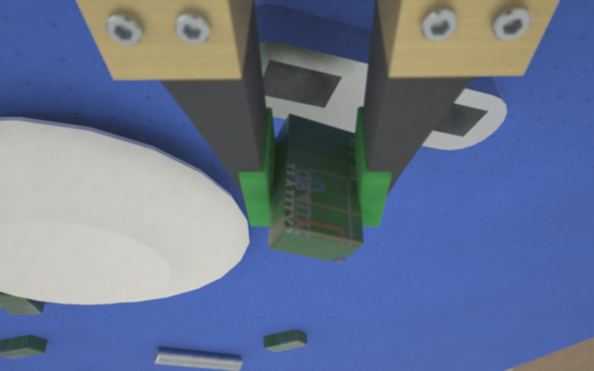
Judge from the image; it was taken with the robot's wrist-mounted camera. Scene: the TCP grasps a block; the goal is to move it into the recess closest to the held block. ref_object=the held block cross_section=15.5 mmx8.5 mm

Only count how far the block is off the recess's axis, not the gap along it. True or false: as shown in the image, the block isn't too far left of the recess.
True
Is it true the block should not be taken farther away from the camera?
Yes
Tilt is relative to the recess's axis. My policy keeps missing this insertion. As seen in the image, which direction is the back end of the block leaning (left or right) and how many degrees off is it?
Left, 5 degrees
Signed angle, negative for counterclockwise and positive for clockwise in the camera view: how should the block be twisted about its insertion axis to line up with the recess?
-3°
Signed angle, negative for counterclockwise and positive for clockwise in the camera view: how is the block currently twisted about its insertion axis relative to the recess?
3°
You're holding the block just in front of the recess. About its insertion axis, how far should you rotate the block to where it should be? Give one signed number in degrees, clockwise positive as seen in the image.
-3°
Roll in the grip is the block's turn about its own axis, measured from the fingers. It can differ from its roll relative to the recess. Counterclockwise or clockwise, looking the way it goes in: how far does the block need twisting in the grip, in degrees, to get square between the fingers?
counterclockwise, 24 degrees
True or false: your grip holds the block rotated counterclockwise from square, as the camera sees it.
False
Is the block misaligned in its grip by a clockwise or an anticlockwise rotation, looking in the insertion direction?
Clockwise
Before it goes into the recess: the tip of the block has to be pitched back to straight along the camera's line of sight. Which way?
Toward the lens
